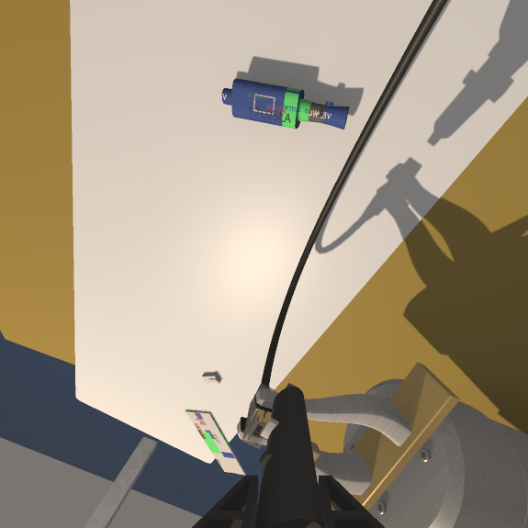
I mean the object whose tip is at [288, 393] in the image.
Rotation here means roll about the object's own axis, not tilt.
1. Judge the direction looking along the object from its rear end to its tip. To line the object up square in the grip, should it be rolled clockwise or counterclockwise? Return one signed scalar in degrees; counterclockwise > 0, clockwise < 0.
+30.5

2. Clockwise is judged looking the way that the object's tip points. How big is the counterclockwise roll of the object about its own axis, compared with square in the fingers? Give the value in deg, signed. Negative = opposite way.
-30.5

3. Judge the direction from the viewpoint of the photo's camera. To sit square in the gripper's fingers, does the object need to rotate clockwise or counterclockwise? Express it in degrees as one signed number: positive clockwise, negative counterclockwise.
-30.5

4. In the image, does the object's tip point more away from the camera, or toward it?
Away
